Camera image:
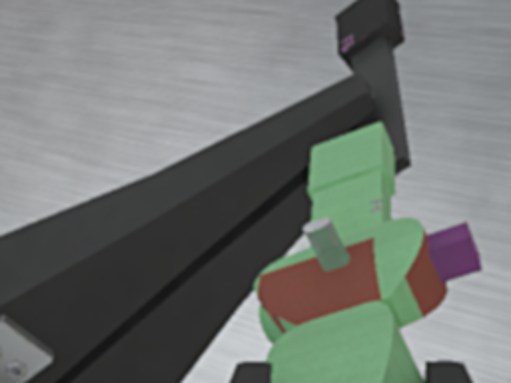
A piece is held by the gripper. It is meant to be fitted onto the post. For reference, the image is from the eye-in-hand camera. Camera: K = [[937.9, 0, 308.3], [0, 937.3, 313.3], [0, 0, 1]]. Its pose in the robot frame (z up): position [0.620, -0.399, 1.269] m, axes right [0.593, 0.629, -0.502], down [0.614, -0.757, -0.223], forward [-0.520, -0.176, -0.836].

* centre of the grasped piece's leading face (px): [352, 148]
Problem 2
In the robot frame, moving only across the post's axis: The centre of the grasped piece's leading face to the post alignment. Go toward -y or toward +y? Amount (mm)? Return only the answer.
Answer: -y, 2 mm
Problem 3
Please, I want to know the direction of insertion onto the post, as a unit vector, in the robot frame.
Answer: [-0.80, 0.36, -0.48]
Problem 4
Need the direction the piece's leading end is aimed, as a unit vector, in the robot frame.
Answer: [-0.76, 0.36, -0.54]
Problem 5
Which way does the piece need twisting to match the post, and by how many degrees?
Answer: Counterclockwise, 15°
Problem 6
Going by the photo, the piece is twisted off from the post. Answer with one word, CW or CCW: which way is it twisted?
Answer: CW
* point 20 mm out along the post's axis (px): [392, 230]
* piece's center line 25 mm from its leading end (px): [351, 212]
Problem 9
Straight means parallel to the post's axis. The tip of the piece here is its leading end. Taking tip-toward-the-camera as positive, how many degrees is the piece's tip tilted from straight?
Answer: -3 degrees
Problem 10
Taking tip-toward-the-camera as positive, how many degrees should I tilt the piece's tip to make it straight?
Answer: 3 degrees
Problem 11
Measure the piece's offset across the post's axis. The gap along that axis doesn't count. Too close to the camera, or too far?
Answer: Too close.
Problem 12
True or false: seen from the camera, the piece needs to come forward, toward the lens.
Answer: False
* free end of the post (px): [386, 176]
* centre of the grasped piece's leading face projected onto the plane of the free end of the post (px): [351, 136]
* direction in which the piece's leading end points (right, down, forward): [0.04, -0.62, 0.79]
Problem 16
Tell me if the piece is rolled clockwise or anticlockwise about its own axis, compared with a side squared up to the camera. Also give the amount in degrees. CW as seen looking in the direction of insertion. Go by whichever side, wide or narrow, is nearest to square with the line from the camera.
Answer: anticlockwise, 23 degrees
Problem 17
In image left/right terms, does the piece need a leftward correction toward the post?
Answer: No
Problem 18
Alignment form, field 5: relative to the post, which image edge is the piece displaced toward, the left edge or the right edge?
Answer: Left edge
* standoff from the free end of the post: 5 mm
